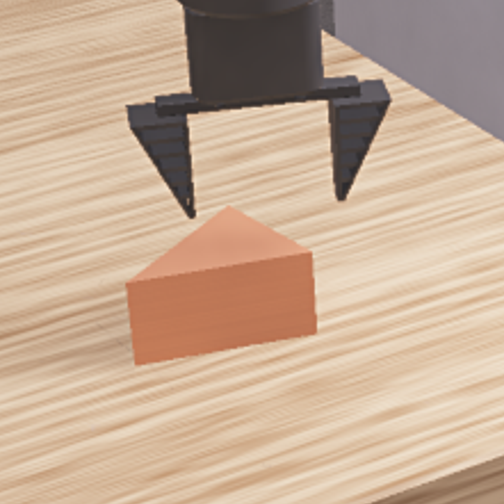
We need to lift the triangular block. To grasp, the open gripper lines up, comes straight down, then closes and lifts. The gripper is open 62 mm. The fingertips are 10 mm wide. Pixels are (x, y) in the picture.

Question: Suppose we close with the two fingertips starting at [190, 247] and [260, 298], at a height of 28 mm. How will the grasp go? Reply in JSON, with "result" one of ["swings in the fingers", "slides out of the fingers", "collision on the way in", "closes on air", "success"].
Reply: {"result": "success"}
